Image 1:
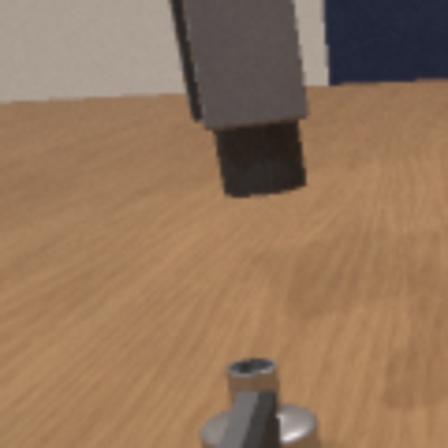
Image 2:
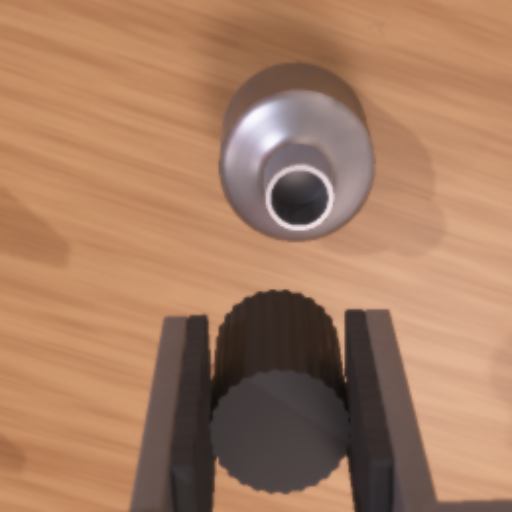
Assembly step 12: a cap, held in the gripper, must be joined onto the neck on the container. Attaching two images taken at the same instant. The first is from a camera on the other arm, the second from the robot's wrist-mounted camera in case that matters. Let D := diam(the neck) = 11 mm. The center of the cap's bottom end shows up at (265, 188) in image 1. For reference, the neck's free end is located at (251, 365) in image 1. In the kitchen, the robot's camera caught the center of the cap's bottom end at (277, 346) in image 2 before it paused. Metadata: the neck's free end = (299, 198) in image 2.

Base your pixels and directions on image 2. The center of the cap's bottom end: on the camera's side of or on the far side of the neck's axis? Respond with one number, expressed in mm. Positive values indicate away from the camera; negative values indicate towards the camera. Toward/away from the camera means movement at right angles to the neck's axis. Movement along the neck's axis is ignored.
7

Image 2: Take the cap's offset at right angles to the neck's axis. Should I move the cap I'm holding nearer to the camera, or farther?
I should move it nearer.

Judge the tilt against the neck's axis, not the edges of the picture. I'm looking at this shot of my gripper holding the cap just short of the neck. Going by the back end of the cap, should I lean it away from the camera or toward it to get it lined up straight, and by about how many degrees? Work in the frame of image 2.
Away from the camera, 3°

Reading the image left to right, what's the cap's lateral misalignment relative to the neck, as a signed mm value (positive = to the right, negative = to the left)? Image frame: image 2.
-4 mm

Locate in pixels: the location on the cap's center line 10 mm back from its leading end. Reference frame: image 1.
(257, 135)

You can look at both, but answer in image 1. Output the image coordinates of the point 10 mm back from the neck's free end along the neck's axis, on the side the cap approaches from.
(245, 320)

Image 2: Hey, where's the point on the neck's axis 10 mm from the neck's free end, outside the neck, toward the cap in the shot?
(301, 222)

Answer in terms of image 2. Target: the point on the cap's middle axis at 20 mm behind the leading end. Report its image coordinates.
(279, 419)

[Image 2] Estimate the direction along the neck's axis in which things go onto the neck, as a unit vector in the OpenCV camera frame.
[-0.01, -0.52, 0.85]

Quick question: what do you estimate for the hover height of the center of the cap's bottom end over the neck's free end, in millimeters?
36 mm

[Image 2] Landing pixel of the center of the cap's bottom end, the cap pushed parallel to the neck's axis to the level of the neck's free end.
(274, 240)

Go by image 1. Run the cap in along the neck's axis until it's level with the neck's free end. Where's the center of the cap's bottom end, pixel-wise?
(286, 366)

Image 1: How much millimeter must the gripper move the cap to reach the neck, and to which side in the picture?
7 mm to the left
